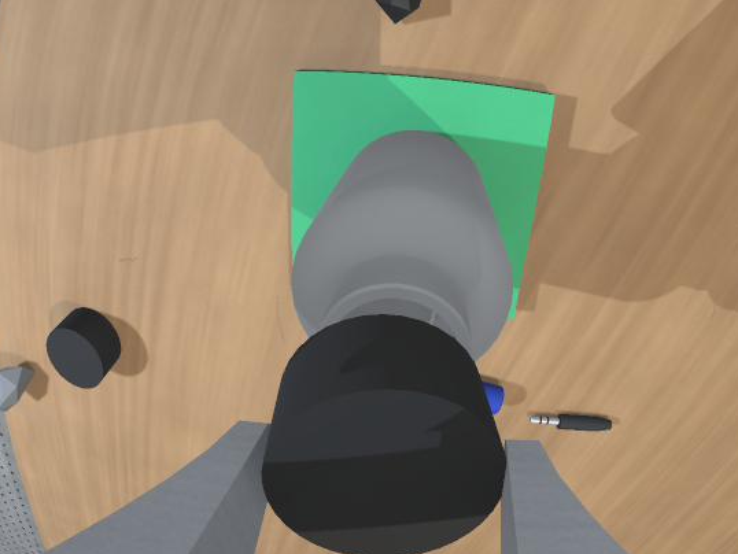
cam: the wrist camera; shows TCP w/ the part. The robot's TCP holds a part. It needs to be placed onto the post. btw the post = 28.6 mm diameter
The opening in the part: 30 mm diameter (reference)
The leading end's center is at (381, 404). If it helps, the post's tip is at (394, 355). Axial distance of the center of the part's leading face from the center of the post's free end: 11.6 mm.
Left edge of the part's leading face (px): (279, 397)
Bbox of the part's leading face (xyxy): [279, 314, 482, 474]
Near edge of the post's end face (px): (402, 288)
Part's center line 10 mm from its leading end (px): (383, 445)
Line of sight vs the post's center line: 35 degrees
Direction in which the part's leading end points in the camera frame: [-0.13, -0.50, 0.86]
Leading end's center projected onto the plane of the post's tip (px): (386, 363)
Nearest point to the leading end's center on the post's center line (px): (389, 396)
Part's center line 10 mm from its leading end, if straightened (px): (376, 446)
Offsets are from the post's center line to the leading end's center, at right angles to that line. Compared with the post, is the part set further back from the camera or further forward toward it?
Further back
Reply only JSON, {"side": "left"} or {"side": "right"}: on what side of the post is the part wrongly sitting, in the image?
{"side": "left"}
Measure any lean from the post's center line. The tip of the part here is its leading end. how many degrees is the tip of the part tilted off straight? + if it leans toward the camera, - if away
-3°
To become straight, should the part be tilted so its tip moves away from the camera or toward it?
It should be tilted so its tip moves toward the camera.
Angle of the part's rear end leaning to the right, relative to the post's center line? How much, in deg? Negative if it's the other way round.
6
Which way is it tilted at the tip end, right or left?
left
